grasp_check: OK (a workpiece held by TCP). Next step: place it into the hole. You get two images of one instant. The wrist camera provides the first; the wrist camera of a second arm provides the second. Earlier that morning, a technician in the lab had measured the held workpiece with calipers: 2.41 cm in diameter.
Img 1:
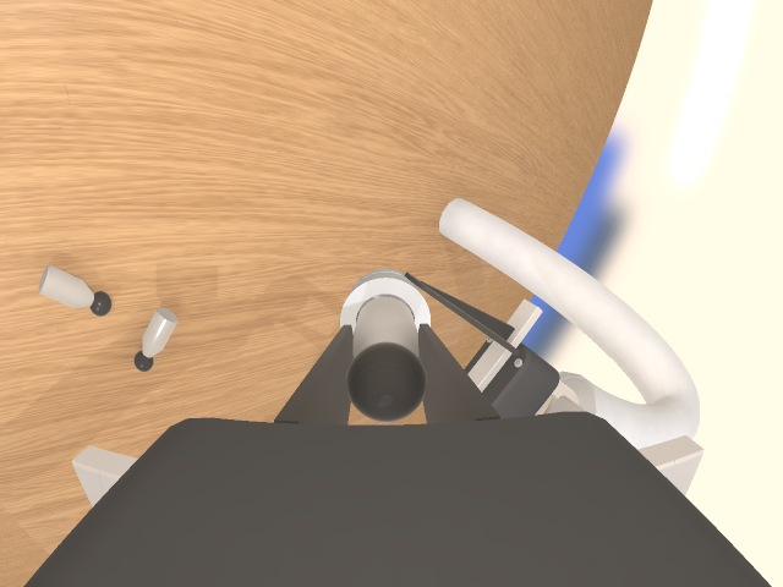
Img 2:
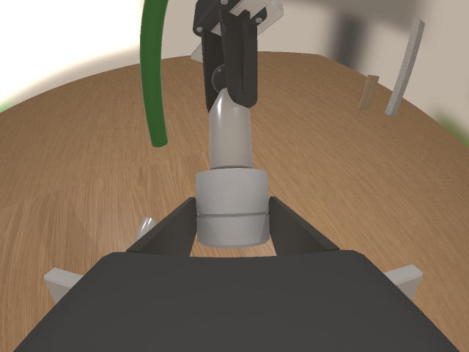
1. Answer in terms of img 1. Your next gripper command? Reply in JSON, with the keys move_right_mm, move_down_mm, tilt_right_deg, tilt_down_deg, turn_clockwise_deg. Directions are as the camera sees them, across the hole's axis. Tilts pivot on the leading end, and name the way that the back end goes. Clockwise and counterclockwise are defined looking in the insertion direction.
{"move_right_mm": 0.0, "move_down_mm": 0.0, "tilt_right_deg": 0, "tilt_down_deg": 0, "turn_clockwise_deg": 0}
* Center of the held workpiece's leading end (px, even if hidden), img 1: [385, 324]
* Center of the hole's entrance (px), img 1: [385, 323]
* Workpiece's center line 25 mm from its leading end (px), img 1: [385, 342]
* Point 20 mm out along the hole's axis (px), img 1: [385, 336]
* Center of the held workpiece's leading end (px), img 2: [231, 170]
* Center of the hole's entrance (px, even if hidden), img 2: [231, 174]
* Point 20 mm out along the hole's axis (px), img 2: [230, 140]
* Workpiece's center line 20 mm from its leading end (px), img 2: [230, 136]
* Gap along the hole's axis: 2.4 mm
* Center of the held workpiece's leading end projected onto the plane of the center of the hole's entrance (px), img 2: [231, 174]
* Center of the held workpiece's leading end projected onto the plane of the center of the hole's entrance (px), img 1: [385, 323]
